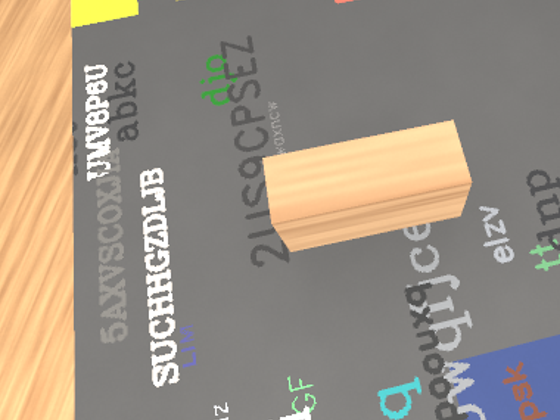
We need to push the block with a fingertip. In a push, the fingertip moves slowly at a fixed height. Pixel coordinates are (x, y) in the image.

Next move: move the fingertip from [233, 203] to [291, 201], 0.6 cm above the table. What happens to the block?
It slides along with almost no turn.
